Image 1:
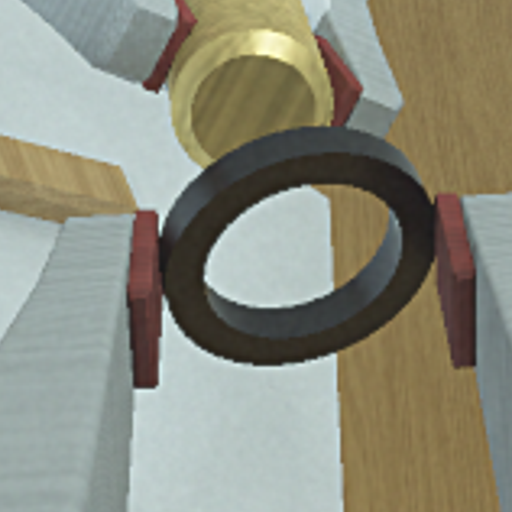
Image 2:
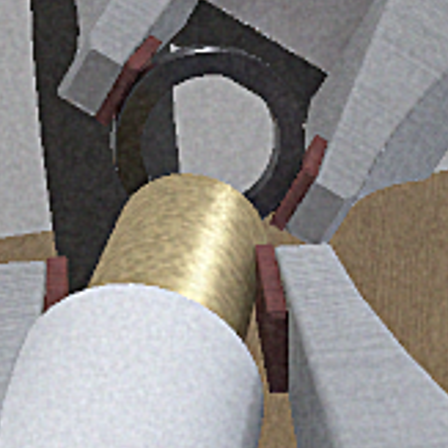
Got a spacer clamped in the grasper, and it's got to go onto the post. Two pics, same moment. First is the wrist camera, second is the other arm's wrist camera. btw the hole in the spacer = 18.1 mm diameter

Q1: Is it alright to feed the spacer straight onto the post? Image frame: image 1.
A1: No. Tilt the spacer's back end 6° left and 20° to the near side, pivoting on its leading end. Move the spacer 1.2 mm left and 2.1 mm to the near side. Then push it straight on.
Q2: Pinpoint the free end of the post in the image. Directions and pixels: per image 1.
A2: (253, 113)
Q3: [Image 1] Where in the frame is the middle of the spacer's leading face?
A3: (293, 233)
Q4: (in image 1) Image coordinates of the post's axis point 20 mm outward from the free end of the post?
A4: (269, 186)
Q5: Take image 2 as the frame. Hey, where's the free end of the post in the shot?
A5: (194, 234)
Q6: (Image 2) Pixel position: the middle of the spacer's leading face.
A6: (211, 144)
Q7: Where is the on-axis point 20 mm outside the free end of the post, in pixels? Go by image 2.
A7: (220, 161)
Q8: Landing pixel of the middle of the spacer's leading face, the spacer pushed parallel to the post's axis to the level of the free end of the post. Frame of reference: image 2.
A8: (175, 240)
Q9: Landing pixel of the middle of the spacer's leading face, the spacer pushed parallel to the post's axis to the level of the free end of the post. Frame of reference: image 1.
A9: (269, 129)
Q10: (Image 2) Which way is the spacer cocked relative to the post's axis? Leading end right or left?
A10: right
